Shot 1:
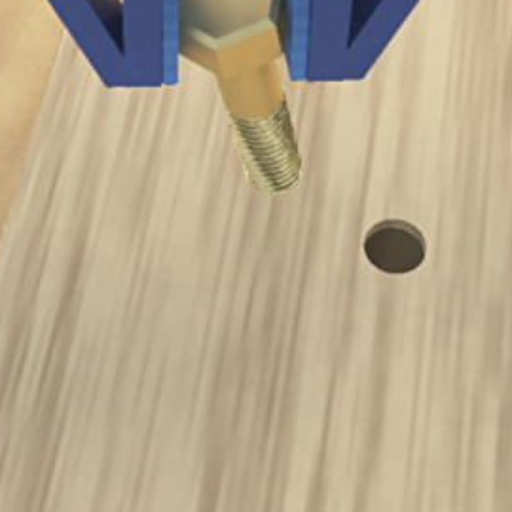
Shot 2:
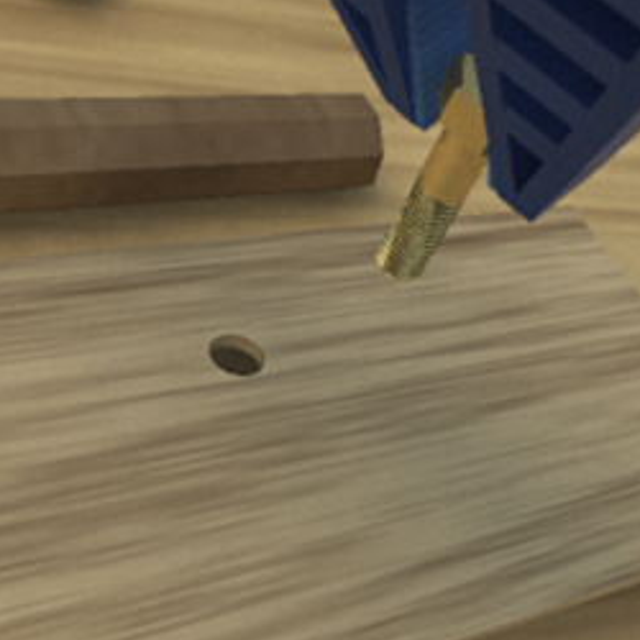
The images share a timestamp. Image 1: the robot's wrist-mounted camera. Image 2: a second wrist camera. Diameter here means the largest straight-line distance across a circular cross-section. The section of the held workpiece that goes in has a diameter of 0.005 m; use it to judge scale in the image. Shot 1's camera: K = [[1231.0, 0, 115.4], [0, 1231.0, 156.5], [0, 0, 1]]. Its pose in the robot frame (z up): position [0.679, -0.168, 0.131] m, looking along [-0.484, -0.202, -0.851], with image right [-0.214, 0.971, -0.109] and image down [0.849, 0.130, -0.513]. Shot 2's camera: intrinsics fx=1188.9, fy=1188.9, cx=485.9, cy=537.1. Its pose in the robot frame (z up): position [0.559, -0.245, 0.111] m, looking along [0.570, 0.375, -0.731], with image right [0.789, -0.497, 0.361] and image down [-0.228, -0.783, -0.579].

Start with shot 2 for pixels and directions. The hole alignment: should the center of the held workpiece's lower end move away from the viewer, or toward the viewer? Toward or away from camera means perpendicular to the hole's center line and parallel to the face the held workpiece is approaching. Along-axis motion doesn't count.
away
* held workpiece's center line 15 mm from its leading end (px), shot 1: (245,68)
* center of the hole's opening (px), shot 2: (237,355)
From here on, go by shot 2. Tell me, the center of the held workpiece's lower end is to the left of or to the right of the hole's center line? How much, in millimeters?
12.6 mm right
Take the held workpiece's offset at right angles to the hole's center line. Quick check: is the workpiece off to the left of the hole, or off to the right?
It's off to the right.
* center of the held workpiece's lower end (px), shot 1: (274,172)
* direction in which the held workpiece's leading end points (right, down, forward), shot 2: [-0.42, 0.45, 0.79]
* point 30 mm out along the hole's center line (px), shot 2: (302,138)
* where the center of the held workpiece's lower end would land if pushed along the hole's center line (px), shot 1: (274,288)
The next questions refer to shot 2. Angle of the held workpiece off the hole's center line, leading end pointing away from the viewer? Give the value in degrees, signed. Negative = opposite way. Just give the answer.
7
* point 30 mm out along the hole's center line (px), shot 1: (425,84)
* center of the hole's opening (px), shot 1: (394,246)
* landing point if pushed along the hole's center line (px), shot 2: (334,420)
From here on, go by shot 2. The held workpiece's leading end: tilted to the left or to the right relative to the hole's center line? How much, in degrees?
5° left
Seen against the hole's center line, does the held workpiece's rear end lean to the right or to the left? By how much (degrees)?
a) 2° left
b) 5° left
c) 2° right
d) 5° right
d
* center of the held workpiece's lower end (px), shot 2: (398,263)
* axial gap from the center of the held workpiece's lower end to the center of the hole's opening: 23.9 mm
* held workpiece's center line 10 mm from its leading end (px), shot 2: (437,195)
